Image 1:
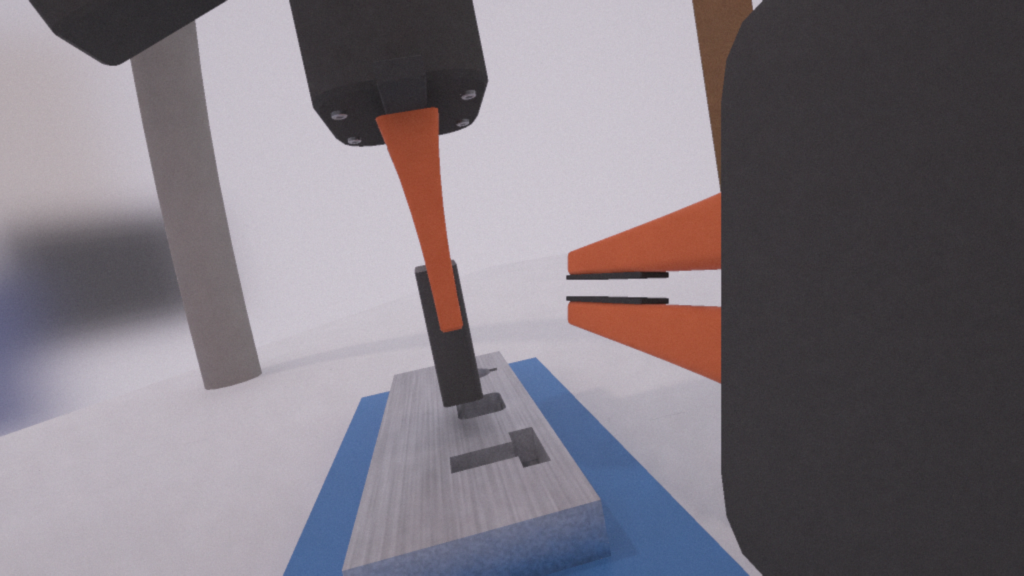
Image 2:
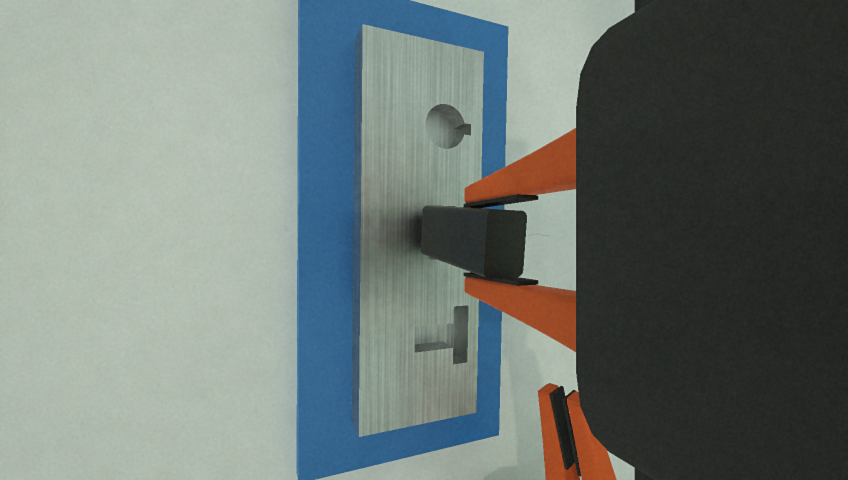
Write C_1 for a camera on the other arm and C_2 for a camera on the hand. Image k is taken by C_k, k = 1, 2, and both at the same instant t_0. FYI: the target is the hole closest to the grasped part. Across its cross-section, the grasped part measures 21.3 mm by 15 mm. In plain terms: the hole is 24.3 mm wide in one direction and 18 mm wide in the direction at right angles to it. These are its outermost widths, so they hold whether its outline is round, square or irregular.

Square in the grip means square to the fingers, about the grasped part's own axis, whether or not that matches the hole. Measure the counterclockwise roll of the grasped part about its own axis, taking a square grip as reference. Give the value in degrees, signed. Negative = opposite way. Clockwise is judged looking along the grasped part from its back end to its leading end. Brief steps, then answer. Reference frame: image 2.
Across its leading end, its midline runs from [436, 254] to [438, 205]
Square in the fingers, that would run from [436, 254] to [438, 205]
So it's rolled about 0°
=> 0
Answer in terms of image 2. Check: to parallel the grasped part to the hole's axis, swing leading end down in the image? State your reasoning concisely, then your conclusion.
Leading end at [437, 230]
50 mm back along its center line: [505, 244]
If it were straight, that would be at [505, 233]
The difference has a component of 11.1 px down in the image
At about 3.19 px/mm, that's 11.1 / 3.19 = 3.5 mm
Its back end leans asin(3.5 / 50) = 4° that way, so its leading end points up in the image
=> Yes
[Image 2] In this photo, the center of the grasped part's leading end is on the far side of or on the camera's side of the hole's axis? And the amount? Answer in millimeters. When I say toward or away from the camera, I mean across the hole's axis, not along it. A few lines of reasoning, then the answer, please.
Image 2: leading end at [437, 230], hole at [443, 232]
Image 1: leading end at [461, 393], hole at [480, 405]
Let g be the gap along the axis, d the offset away from image 2's camera, and s the offset downward in image 2
s ≈ -0.8 mm
In image 2 it looks -2.8 mm out along the axis: 0.44 g + 0.9 d = -2.8
In image 1 it looks 5.7 mm out along the axis: 0.95 g - 0.31 s = 5.7
Solving: g = 5.7 mm, d = -5.9 mm
=> Camera's side, 5.9 mm
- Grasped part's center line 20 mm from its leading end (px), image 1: [451, 343]
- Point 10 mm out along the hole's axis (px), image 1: [474, 380]
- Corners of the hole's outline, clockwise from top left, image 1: [455, 401], [498, 391], [507, 409], [458, 421]
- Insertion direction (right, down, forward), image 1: [0.19, 0.98, 0.11]
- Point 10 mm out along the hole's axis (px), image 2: [454, 233]
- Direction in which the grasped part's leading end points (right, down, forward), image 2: [-0.39, -0.11, 0.91]
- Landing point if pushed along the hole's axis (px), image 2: [432, 230]
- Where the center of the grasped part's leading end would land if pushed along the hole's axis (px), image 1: [464, 407]
